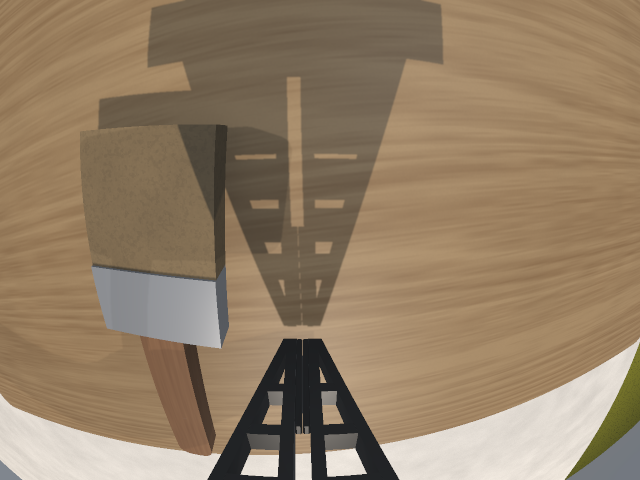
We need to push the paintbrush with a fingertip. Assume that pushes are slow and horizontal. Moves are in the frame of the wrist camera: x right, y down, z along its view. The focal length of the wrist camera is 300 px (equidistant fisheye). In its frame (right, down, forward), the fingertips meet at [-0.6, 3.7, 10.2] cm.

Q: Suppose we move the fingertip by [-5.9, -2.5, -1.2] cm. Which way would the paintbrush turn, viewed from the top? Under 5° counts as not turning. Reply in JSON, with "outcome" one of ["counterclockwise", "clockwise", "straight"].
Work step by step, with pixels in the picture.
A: The push goes from [302, 343] to [133, 274].
In the picture, it goes mostly left.
The center of mass is at [162, 312].
The push's line passes above the center of mass.
Pushing left, above the center of mass, turns it counterclockwise.
Answer: {"outcome": "counterclockwise"}
